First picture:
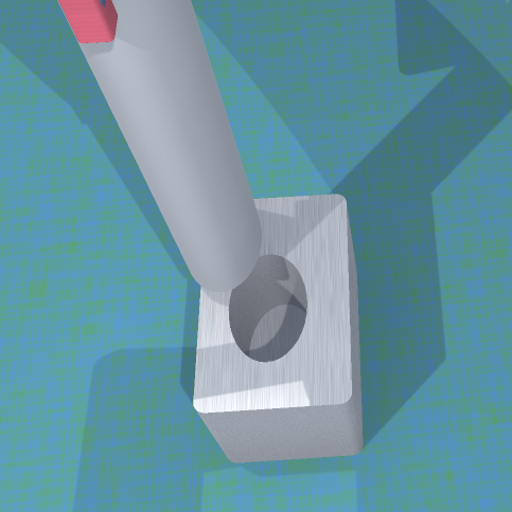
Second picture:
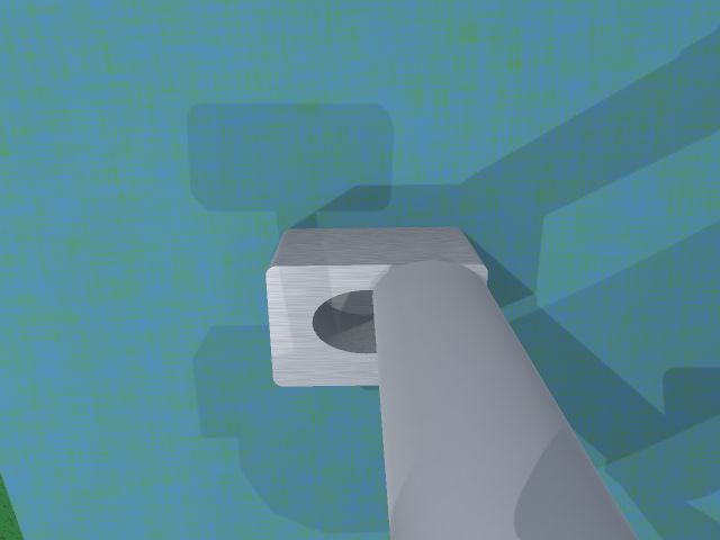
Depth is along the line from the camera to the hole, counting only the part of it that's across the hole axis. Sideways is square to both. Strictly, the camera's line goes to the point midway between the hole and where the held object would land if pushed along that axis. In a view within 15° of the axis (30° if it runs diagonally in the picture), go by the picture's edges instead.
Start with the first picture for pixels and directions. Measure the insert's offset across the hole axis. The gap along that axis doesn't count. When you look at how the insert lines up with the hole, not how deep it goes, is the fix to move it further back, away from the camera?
No

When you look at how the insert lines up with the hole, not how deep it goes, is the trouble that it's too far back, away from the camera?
Yes

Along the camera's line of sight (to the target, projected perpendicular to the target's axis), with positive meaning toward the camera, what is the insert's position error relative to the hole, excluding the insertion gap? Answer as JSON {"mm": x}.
{"mm": -24.6}

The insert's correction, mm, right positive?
5.8 mm

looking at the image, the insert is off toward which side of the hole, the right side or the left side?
the left side
